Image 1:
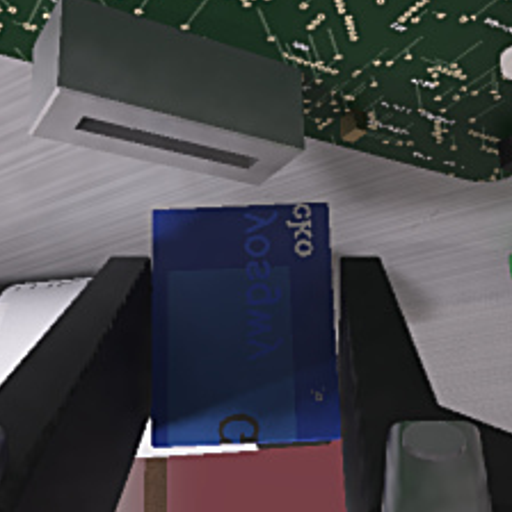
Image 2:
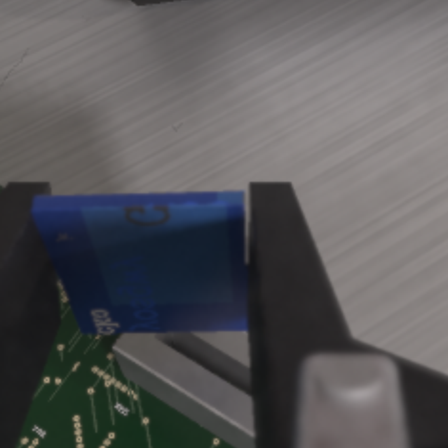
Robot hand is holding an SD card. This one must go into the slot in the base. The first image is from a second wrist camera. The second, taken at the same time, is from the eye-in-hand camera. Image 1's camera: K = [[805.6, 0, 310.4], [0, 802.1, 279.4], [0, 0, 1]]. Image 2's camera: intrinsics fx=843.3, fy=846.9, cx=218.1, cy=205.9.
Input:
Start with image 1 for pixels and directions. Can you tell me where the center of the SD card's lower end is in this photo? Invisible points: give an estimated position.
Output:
x=240, y=207
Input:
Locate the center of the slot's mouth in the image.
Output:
x=171, y=144
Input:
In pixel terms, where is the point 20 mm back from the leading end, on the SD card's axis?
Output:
x=244, y=351
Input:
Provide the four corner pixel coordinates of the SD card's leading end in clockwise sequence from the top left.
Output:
x=151, y=209, x=328, y=201, x=327, y=206, x=154, y=214
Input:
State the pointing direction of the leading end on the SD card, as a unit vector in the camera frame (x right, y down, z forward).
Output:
[-0.05, -0.97, 0.25]
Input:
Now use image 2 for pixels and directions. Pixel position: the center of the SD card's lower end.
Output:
x=165, y=326
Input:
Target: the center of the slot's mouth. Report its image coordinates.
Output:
x=230, y=370
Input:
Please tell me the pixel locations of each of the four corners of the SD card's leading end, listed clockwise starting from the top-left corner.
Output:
x=83, y=321, x=249, y=318, x=249, y=331, x=82, y=334
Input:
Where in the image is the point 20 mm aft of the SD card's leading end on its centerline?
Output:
x=149, y=254
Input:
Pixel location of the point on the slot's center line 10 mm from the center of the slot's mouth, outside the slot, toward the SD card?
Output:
x=227, y=346
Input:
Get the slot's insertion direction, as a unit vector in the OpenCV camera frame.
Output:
[0.05, 0.50, 0.86]
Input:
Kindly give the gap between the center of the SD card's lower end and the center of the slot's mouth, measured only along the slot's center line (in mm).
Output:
8.2
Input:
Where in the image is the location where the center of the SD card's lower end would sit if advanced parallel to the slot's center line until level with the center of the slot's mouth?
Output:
x=171, y=347
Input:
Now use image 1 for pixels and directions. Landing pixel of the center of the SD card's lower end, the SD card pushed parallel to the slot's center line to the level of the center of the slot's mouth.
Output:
x=239, y=154
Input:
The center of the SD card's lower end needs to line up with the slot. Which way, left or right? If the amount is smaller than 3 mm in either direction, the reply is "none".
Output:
Left
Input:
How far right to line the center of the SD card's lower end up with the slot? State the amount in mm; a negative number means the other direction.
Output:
-9.3
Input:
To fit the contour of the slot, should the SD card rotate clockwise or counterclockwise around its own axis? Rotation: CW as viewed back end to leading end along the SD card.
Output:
Clockwise
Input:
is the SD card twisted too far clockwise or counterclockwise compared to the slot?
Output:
counterclockwise
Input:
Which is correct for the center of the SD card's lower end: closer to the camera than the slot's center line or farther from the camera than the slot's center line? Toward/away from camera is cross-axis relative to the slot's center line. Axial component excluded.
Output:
Farther
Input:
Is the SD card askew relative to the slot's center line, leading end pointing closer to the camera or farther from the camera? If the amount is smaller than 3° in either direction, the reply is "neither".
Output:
Closer
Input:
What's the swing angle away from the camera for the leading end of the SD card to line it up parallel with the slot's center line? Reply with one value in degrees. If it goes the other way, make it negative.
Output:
3.9
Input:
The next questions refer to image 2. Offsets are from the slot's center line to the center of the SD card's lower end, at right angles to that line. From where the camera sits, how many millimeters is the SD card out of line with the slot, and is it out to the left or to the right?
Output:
8.0 mm, to the left
